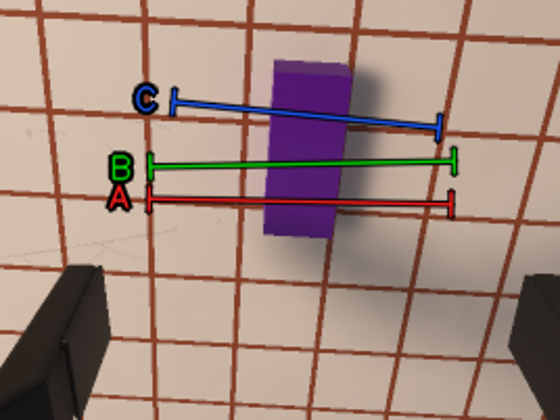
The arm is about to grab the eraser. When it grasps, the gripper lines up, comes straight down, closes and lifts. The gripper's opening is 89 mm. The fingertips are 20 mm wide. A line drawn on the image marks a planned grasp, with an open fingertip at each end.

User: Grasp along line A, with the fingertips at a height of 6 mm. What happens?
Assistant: It's held firmly, and lifts cleanly.
